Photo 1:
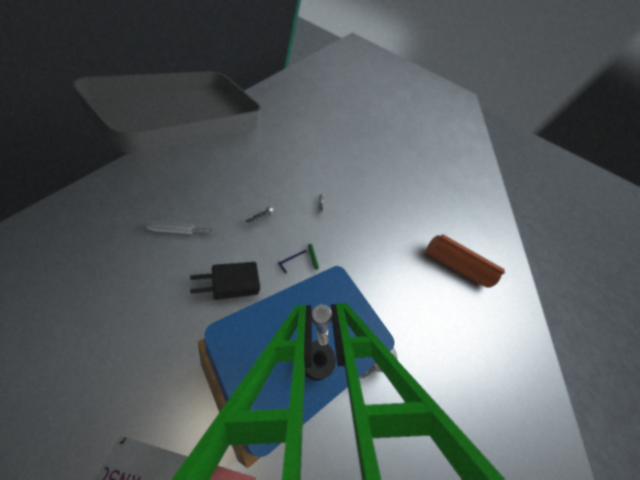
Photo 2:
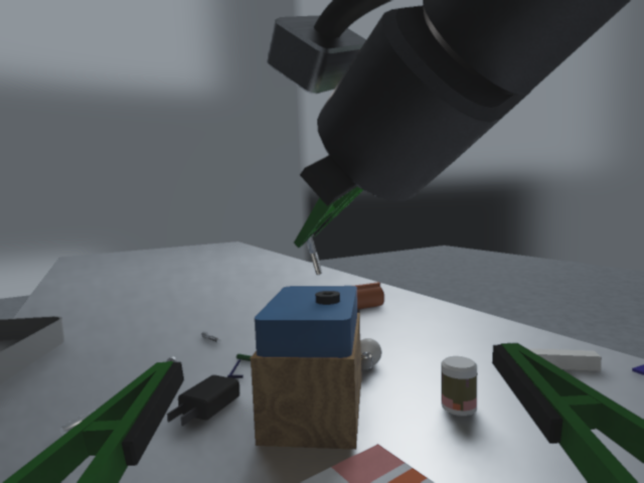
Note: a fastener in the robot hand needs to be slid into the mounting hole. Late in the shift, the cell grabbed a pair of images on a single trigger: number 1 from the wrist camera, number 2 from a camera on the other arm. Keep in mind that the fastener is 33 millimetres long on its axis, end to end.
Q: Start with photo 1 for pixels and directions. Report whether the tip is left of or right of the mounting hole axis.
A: Left
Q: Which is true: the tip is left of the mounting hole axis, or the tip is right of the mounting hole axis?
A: Left
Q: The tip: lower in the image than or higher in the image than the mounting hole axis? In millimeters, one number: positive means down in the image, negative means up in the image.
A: -4.7
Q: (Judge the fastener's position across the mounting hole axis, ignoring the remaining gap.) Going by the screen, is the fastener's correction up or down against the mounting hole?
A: The correction is down on the screen.
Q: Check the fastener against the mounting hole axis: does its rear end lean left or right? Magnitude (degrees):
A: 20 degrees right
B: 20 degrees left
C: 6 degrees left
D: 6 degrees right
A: B
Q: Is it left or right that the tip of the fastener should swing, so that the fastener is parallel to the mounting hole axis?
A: Left
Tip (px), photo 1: (323, 340)
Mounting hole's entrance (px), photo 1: (319, 358)
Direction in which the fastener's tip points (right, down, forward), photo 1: [0.04, 0.62, 0.78]
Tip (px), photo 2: (319, 273)
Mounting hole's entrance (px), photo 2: (327, 293)
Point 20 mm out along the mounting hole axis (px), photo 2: (326, 265)
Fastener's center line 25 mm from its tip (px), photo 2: (310, 242)
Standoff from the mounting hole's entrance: 14.4 mm
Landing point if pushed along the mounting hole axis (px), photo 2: (320, 293)
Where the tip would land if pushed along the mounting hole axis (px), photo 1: (314, 348)
